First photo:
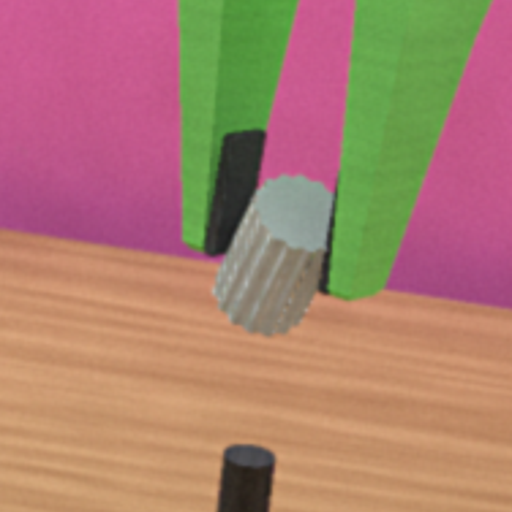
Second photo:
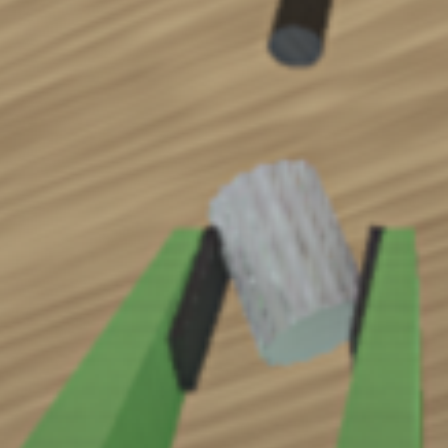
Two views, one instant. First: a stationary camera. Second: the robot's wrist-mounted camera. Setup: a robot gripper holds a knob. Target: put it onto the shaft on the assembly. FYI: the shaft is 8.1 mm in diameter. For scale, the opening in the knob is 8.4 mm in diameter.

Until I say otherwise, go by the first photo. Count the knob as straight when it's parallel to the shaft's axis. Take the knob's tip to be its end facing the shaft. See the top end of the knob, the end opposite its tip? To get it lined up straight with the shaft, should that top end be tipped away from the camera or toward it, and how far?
Away from the camera, 28 degrees.
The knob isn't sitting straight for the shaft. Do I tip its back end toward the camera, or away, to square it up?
Away
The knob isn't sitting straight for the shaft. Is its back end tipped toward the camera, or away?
Toward
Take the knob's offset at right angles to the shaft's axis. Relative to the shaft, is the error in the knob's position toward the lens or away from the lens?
Toward the lens
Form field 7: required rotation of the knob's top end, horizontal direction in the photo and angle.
Left, 13°
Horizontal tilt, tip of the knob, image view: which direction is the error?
Left
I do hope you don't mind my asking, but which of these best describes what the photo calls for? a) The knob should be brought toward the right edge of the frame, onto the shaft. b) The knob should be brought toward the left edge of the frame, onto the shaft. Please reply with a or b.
a
